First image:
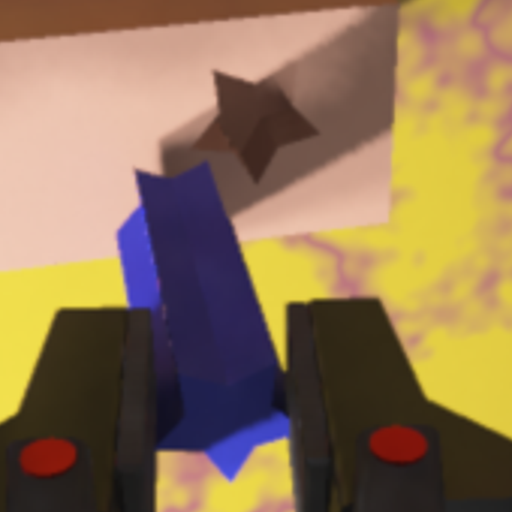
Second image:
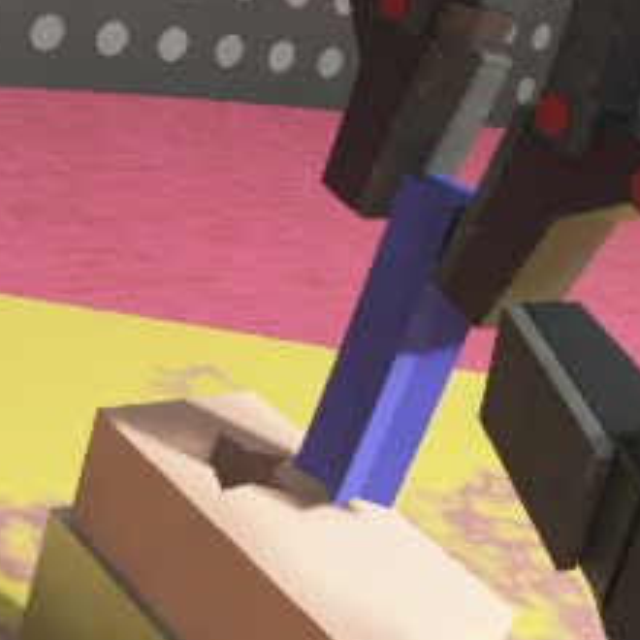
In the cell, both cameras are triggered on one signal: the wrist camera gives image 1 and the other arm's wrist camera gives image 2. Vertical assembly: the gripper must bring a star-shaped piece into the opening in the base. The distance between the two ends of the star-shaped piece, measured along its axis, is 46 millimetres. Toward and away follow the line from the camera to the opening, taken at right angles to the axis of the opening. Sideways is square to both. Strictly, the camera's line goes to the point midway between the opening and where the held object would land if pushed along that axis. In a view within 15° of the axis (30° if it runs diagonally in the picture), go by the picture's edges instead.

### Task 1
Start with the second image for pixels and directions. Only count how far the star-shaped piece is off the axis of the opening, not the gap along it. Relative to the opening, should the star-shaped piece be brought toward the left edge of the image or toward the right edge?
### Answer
It should be brought toward the left edge.
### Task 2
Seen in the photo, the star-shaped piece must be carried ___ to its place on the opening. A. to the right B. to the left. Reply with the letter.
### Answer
B
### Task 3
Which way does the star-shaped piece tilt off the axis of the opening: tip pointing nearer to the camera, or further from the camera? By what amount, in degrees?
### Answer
1 degree further
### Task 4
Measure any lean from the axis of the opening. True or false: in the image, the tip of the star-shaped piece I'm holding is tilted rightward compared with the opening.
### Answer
False
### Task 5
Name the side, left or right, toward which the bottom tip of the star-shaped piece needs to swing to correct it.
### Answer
right
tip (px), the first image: (173, 209)
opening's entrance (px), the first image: (255, 120)
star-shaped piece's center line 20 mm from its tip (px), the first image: (193, 288)
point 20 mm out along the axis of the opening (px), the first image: (294, 186)
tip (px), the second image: (345, 480)
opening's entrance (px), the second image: (239, 464)
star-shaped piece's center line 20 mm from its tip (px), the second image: (395, 361)
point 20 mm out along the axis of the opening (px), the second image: (277, 344)
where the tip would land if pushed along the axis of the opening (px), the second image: (337, 500)
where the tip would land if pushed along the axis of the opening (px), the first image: (168, 197)
